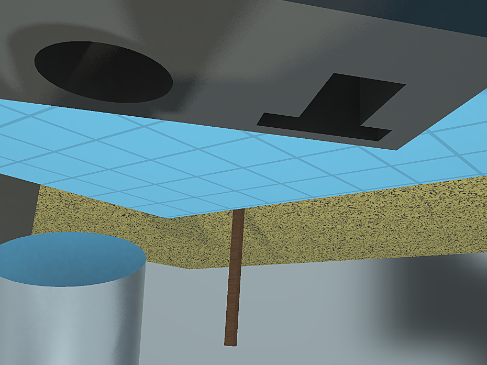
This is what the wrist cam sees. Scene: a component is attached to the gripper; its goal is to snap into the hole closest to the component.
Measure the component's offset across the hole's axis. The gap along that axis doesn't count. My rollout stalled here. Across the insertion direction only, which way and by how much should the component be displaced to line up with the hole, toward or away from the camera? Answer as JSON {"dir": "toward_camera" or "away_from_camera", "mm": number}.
{"dir": "away_from_camera", "mm": 4.1}

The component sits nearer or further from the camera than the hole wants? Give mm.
Nearer, 4.1 mm.

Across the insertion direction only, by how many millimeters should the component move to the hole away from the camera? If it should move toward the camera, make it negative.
+4.1 mm

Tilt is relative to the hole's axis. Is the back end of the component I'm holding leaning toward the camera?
No.

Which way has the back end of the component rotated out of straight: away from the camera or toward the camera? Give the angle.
Away from the camera, 28°

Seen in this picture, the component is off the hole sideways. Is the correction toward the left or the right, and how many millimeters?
Toward the right, 1.7 mm

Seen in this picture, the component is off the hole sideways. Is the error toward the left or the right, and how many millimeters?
Toward the left, 1.7 mm

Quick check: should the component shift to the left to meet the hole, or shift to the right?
It should shift to the right.

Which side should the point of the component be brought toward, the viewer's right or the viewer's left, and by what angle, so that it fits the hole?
The viewer's right, 5°
